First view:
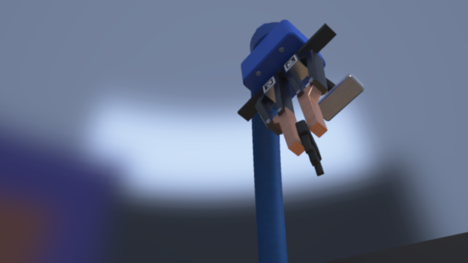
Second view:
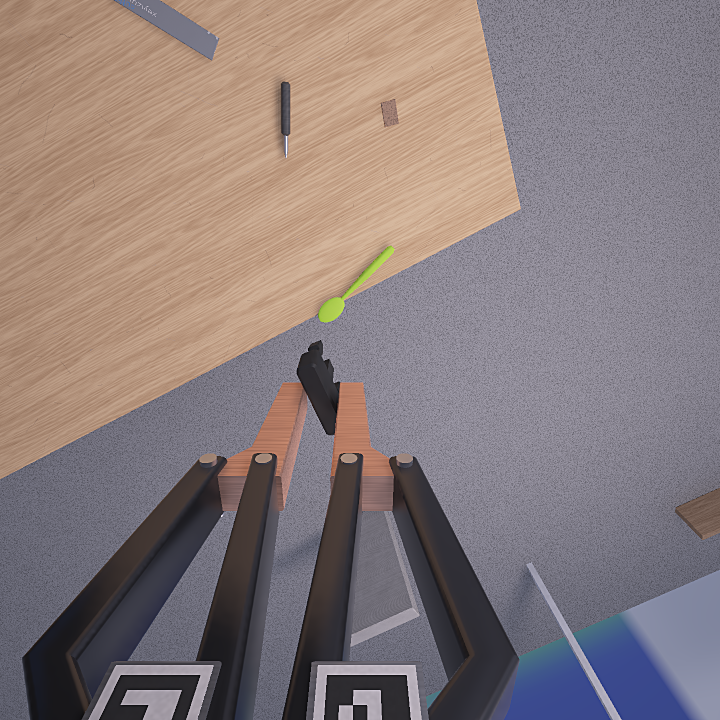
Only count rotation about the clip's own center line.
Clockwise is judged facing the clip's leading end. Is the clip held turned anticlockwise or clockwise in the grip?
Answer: Clockwise
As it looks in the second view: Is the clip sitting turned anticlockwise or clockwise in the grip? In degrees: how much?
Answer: Anticlockwise, 22 degrees
